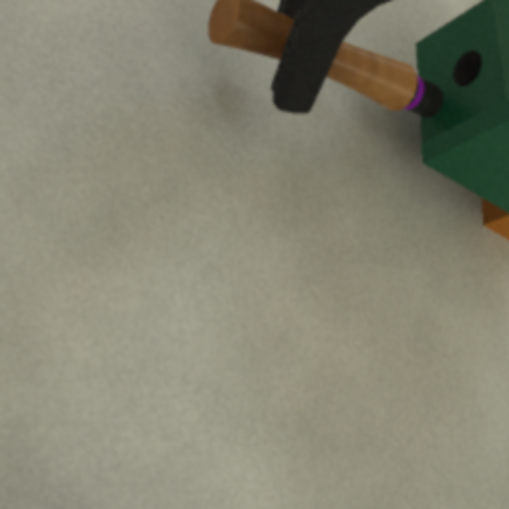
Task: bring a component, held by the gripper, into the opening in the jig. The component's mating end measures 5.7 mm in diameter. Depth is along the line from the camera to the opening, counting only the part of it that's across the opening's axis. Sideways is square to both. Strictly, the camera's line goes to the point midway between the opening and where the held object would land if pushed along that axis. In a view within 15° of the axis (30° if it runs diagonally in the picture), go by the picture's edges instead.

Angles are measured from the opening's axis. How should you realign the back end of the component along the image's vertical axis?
Tilt it up
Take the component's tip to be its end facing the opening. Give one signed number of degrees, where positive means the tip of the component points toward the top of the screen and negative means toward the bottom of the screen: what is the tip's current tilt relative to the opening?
5
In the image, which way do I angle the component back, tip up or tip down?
Tip down
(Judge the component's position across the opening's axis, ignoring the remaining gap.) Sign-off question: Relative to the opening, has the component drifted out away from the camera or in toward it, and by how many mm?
Out away from the camera, 2.2 mm
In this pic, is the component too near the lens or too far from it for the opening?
Too far
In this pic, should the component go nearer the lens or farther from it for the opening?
Nearer
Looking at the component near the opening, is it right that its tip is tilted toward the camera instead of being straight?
No
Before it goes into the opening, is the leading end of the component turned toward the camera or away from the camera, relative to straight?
away
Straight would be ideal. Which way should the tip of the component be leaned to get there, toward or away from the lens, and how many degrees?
Toward the lens, 5°
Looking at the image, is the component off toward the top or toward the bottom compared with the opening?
It's off toward the bottom of the image.
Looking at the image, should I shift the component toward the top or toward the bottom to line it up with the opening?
Shift it toward the top of the image.
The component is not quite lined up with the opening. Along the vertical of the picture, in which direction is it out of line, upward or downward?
Downward
